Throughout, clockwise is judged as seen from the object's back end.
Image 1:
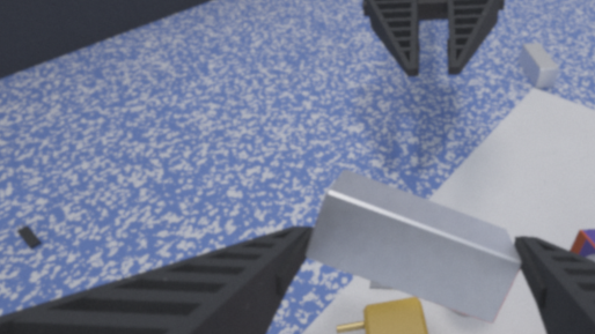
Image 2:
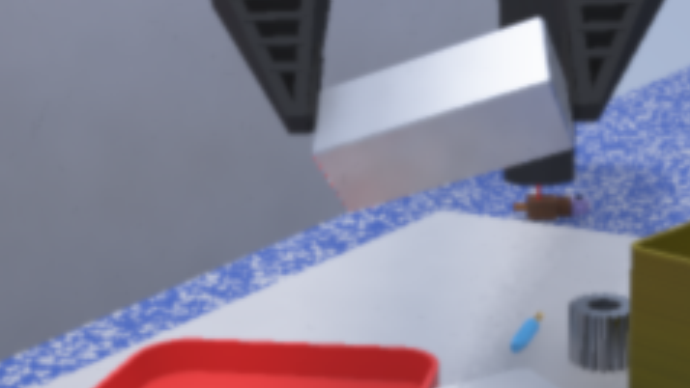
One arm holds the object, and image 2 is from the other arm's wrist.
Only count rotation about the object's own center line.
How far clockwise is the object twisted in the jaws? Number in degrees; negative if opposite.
19
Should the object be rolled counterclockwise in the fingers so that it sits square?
yes
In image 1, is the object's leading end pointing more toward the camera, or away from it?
away
